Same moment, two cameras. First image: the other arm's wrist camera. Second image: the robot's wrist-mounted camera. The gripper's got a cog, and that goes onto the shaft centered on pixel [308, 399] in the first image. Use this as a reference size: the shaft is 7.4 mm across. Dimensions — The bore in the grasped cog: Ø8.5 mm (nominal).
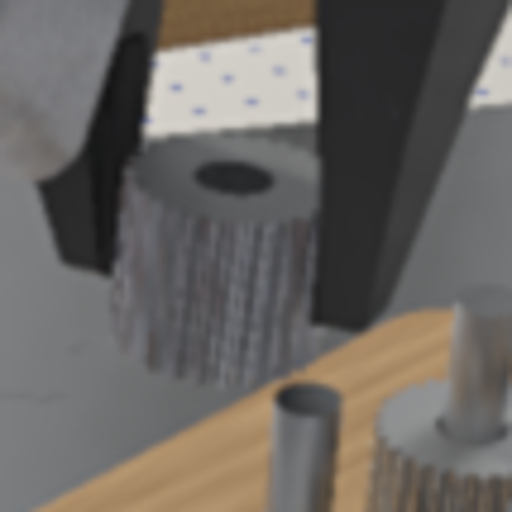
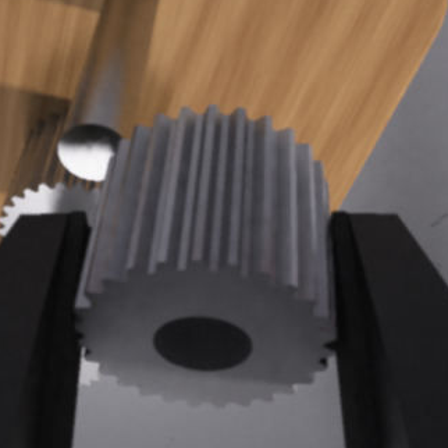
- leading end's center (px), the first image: (214, 337)
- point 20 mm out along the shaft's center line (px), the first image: (324, 226)
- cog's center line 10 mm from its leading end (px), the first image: (225, 251)
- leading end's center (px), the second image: (215, 192)
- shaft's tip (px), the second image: (93, 152)
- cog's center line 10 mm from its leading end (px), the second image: (209, 270)
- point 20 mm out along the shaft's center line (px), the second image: (59, 305)
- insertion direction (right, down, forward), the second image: [0.03, -0.74, 0.68]
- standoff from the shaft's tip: 2.5 mm
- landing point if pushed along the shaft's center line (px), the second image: (216, 176)
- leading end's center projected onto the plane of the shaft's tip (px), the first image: (213, 357)
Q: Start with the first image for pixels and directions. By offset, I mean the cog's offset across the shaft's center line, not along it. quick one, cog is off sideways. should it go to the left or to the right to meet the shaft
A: to the right
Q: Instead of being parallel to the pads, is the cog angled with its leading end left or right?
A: left
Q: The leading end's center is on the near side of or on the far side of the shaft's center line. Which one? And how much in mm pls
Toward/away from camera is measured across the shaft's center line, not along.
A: 7.5 mm to the far side
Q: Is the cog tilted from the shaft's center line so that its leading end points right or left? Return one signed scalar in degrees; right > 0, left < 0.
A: -3
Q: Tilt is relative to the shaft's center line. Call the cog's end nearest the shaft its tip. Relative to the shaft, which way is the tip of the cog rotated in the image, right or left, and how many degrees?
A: Left, 3 degrees
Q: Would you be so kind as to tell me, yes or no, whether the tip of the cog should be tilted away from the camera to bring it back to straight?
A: Yes
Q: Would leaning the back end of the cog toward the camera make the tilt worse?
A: No
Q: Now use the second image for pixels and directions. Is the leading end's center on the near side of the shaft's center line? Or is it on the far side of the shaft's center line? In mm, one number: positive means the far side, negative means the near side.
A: 1.1
